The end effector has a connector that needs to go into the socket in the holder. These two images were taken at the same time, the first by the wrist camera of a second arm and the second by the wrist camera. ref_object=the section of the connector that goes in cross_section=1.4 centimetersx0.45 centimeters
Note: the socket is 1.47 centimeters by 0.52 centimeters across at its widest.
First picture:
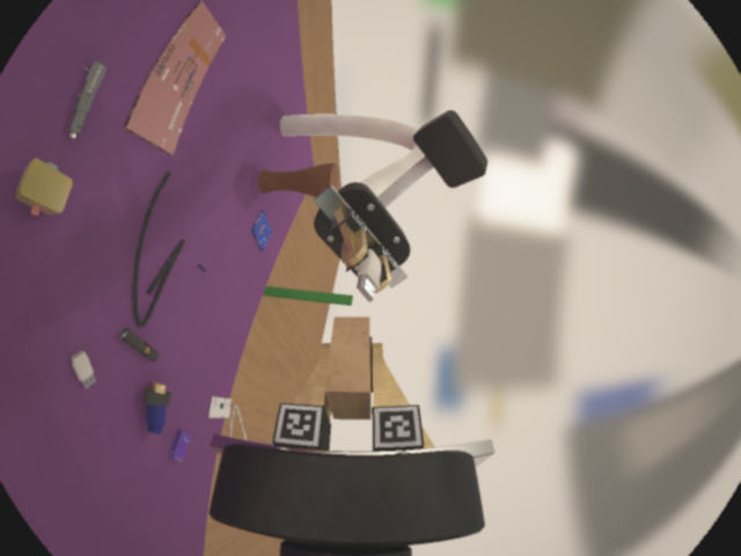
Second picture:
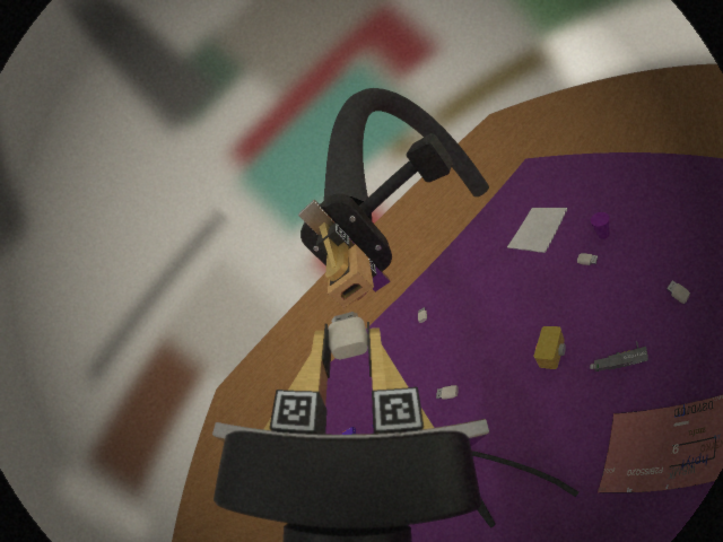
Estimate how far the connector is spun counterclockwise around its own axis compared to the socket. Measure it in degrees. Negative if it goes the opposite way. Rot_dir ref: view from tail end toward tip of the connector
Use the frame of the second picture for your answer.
-27

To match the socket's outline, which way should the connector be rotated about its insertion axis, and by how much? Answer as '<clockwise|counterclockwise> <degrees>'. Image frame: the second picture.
counterclockwise 27

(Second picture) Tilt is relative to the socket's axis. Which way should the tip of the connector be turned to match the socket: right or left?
Right

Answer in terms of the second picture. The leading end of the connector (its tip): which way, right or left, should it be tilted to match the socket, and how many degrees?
Right, 4°

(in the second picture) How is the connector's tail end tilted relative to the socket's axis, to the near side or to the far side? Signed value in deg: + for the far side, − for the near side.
-13

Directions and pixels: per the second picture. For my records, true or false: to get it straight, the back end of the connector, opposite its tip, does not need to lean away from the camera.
False

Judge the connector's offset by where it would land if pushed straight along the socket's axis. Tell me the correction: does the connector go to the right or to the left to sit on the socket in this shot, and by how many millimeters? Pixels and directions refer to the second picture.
To the right, 3.6 millimeters

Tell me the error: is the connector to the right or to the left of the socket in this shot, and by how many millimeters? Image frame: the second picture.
To the left, 3.6 millimeters

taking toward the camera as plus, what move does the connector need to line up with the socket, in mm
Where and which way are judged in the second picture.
-4.5 mm

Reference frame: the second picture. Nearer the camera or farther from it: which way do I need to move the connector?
Farther from it.

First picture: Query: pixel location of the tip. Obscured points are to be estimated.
(366,294)

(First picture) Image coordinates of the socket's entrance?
(353,335)

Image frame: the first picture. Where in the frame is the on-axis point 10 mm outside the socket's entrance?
(354,320)

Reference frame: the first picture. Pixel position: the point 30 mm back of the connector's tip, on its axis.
(372,257)

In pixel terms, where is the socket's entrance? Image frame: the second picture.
(350,290)

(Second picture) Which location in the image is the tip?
(344,317)

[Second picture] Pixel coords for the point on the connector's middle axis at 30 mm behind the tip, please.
(350,350)

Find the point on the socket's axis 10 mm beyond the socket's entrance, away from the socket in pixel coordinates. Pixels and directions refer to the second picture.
(350,300)

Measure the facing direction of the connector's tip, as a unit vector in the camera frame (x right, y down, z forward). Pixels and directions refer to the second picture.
[-0.13, -0.31, 0.94]

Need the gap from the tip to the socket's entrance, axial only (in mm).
29.9 mm

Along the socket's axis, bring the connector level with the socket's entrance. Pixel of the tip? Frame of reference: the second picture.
(344,285)

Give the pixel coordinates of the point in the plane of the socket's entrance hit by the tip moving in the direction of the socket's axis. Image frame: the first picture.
(365,334)

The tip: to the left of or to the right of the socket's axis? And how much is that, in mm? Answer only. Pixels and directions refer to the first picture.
Right, 5.7 mm
